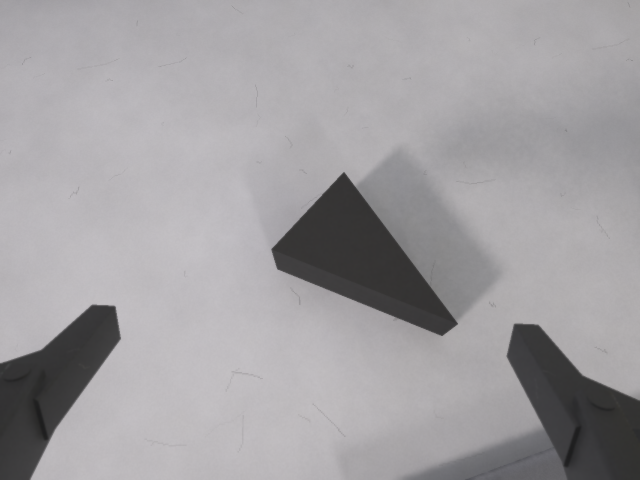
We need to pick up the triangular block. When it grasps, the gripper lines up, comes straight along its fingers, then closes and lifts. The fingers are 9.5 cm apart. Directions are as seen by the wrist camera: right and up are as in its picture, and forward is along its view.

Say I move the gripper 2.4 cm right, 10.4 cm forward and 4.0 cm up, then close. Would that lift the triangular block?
No

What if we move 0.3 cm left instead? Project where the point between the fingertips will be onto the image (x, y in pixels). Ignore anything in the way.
(301, 331)

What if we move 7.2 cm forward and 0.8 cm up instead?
(315, 276)

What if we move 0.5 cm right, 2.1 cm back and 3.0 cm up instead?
(336, 203)

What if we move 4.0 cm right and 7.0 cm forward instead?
(417, 296)

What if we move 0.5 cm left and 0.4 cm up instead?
(291, 315)

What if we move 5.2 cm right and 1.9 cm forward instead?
(498, 318)
